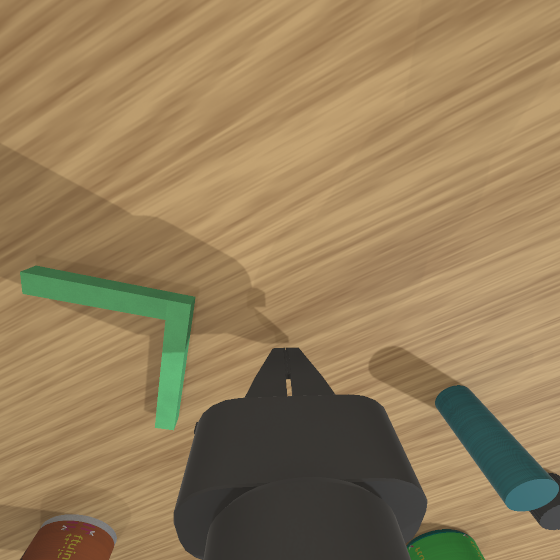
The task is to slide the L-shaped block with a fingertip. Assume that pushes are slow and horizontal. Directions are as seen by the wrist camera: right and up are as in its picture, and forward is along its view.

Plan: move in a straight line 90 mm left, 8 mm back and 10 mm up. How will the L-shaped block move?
It slides along with almost no turn.
